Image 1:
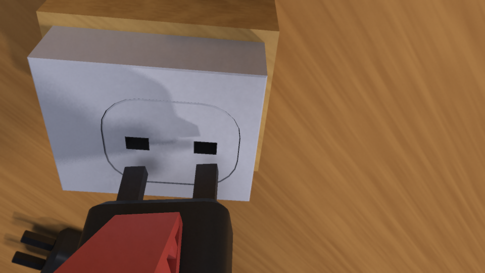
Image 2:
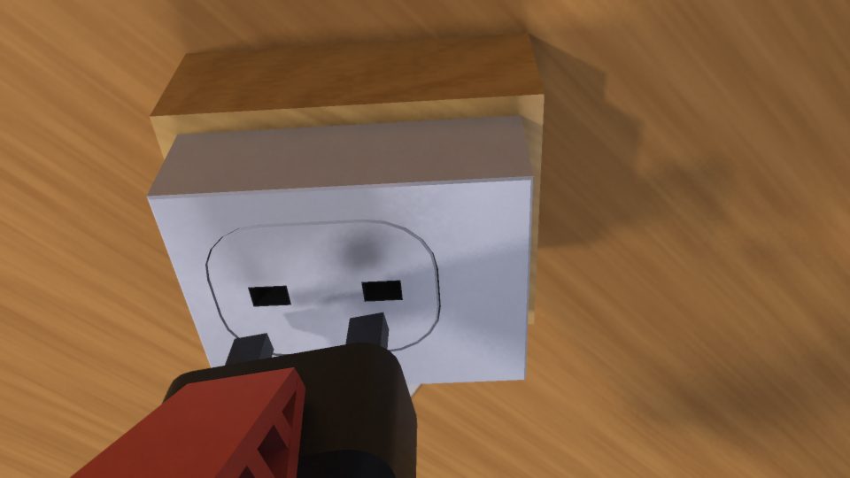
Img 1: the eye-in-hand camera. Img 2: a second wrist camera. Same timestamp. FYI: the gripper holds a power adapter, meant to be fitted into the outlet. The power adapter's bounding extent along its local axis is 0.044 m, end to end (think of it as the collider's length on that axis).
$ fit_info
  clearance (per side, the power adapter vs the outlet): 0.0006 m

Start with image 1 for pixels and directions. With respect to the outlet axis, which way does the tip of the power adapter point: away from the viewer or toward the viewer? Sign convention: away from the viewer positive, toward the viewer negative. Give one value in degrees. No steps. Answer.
-8
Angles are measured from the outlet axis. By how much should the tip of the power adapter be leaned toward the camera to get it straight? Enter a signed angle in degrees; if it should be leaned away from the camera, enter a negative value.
-8°
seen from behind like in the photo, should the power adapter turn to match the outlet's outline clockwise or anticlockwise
clockwise
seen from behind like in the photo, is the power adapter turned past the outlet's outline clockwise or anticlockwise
anticlockwise
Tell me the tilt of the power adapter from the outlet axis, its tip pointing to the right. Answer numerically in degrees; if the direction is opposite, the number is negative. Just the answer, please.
-1
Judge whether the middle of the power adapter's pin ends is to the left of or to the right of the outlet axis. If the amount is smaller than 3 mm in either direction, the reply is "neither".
neither
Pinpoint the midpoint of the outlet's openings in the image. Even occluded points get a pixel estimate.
[171, 145]
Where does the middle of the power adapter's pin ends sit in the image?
[172, 168]
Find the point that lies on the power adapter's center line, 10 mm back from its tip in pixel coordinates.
[167, 195]
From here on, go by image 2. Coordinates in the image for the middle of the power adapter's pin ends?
[311, 332]
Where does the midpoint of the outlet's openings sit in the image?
[325, 293]
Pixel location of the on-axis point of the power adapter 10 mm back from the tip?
[303, 368]
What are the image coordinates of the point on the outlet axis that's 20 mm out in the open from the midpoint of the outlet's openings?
[313, 373]
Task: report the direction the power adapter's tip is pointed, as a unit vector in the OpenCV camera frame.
[0.01, -0.51, 0.86]
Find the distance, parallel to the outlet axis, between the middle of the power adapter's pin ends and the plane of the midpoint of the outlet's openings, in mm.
10.2 mm
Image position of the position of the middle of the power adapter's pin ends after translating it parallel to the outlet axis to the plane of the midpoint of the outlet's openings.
[318, 293]
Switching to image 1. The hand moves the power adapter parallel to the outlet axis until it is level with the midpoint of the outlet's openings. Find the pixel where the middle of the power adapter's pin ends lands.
[176, 146]
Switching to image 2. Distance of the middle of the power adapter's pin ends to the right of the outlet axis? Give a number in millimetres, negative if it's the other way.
-1.5
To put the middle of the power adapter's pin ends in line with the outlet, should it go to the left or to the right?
right
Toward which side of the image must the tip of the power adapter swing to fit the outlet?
Left
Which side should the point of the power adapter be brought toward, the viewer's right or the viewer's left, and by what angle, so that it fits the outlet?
The viewer's left, 2°
